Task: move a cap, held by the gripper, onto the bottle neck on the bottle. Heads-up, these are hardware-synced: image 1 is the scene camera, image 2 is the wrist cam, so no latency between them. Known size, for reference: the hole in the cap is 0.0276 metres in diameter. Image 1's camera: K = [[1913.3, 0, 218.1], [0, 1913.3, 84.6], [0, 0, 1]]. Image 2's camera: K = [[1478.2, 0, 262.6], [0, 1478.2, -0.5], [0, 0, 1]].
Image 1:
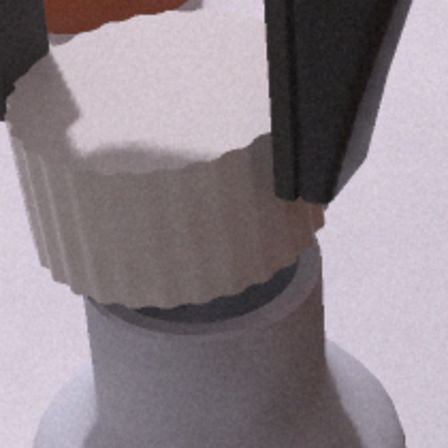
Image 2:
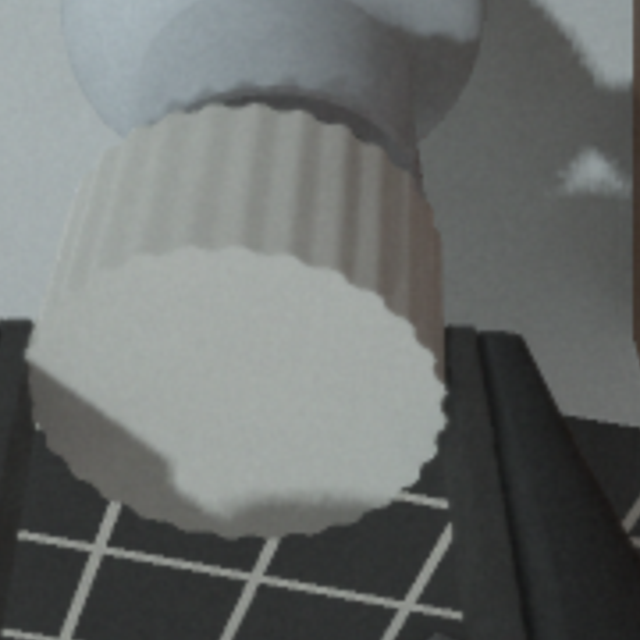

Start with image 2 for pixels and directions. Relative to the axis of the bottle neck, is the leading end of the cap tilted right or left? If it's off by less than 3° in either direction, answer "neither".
Right
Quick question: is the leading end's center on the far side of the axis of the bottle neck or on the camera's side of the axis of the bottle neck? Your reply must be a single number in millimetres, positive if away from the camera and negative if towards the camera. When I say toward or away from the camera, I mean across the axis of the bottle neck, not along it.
+0.2
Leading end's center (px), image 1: (180, 215)
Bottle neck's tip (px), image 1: (200, 258)
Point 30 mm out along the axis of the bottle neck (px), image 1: (180, 23)
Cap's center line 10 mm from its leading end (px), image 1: (166, 138)
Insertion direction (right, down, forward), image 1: [0.06, 0.83, 0.55]
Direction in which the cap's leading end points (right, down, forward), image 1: [0.14, 0.85, 0.51]
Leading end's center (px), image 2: (252, 254)
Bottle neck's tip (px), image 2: (274, 209)
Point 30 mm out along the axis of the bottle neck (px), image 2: (277, 492)
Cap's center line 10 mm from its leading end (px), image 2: (241, 341)
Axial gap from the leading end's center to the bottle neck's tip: 5.4 mm
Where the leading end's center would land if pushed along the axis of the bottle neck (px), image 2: (253, 211)
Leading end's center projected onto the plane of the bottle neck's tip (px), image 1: (184, 255)
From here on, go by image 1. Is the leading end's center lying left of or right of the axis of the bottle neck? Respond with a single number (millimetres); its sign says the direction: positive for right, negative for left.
-1.7
